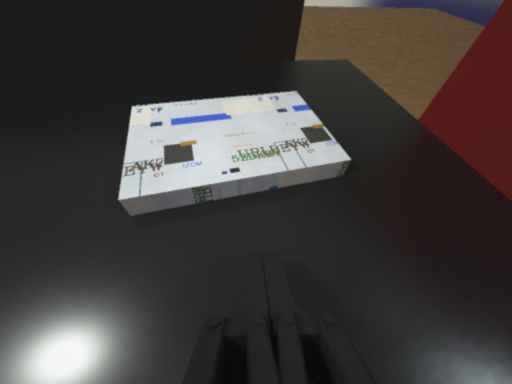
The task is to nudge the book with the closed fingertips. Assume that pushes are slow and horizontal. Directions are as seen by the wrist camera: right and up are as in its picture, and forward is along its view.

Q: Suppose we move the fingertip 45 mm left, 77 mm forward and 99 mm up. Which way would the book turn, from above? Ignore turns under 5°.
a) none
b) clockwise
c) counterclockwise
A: b
